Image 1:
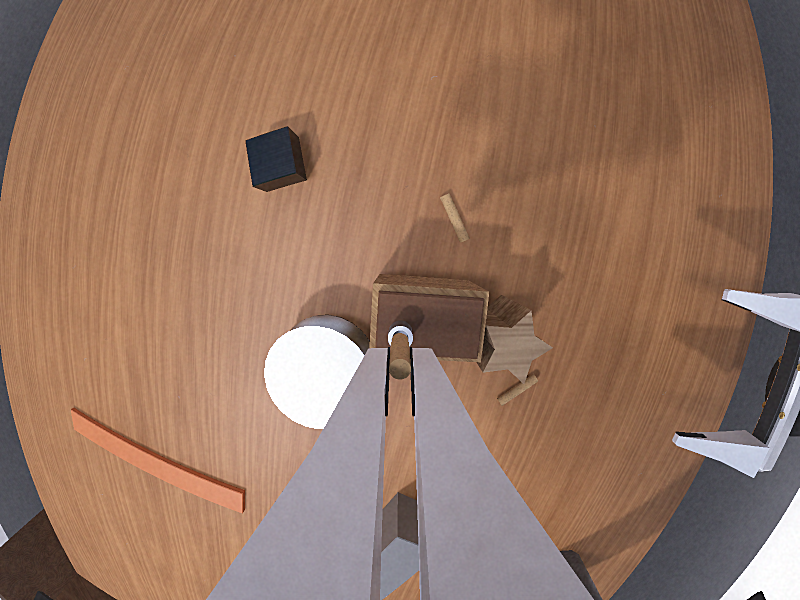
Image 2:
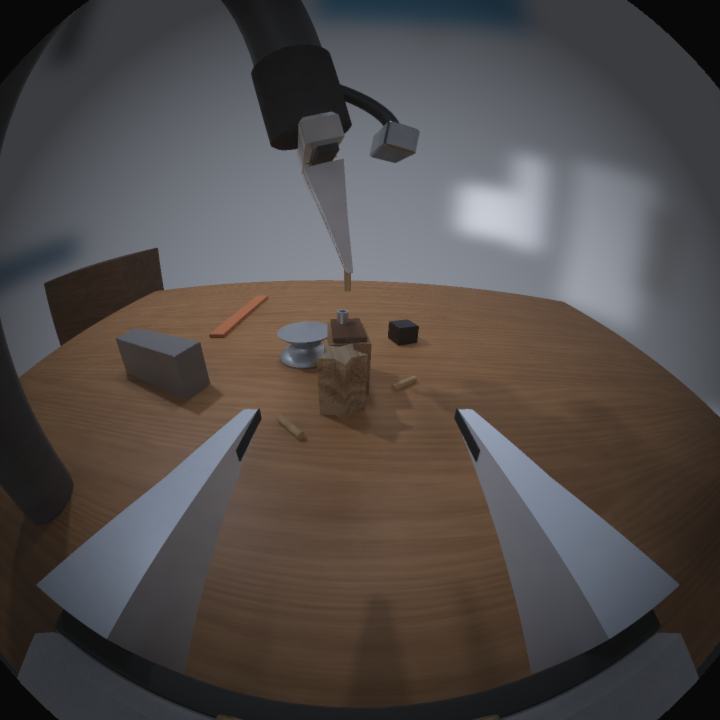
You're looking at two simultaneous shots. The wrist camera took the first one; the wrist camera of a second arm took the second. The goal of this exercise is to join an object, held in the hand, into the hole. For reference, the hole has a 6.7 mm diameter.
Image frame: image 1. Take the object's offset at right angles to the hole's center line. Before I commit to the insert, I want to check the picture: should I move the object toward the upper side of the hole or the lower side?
Move it toward the lower side in the picture.
